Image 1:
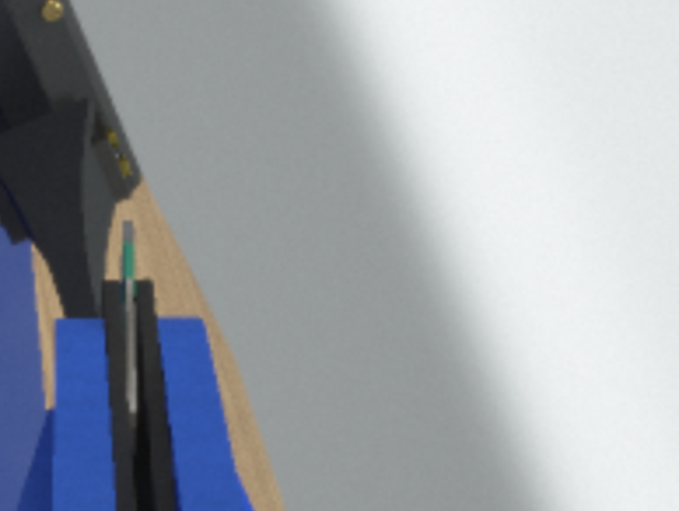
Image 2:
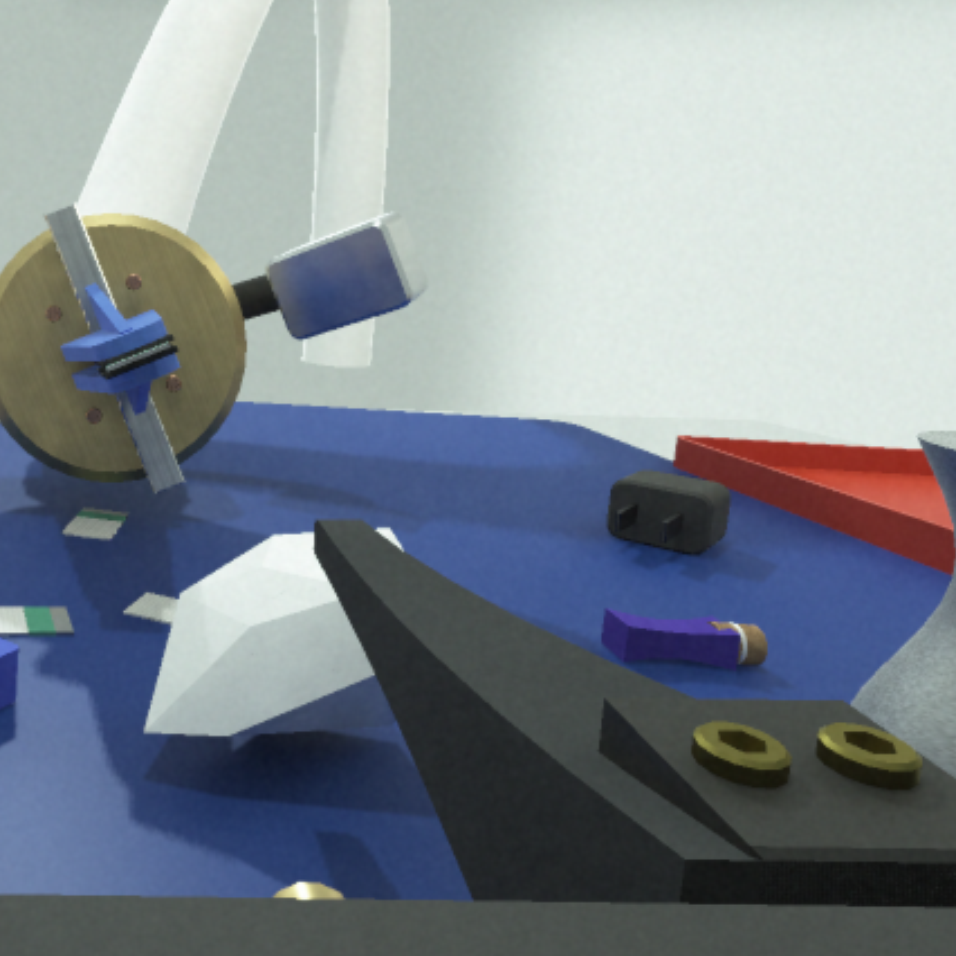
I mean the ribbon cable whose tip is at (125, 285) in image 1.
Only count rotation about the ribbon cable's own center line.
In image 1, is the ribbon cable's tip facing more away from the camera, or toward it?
away
